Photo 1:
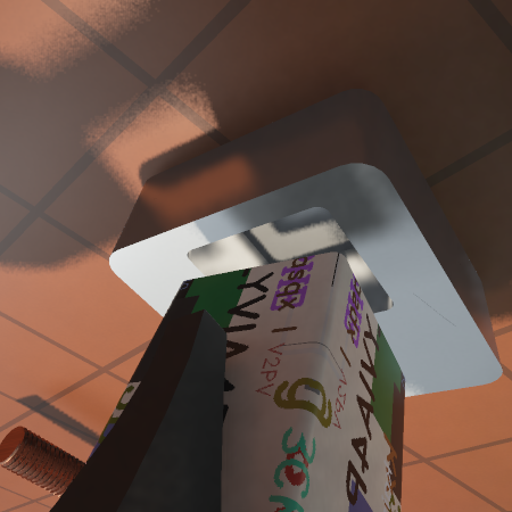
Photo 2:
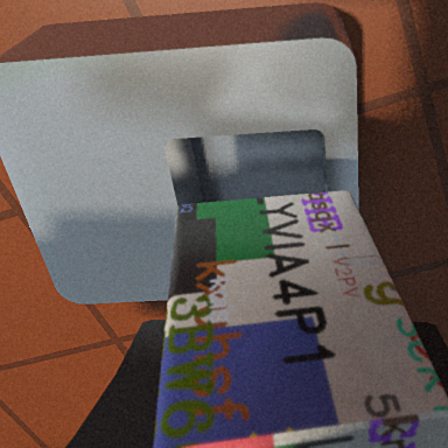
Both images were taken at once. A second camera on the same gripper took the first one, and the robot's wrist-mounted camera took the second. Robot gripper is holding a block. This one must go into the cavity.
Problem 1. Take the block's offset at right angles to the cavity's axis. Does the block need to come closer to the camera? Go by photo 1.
No.
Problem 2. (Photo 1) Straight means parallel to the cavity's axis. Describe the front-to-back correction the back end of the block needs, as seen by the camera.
Leaning away from the camera
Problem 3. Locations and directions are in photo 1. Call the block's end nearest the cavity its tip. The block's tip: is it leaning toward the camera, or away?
away
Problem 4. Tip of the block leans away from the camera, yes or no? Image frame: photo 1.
Yes
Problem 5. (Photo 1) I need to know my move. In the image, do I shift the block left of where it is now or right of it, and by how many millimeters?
Left of it, 1.1 mm
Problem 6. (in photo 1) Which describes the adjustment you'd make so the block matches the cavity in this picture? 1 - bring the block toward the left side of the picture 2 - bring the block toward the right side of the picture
1
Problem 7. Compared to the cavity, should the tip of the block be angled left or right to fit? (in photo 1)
Left.
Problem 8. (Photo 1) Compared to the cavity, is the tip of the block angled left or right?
Right.
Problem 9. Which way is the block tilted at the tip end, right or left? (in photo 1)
Right
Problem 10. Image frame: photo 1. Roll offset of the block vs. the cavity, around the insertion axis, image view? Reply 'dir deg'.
cw 4.6
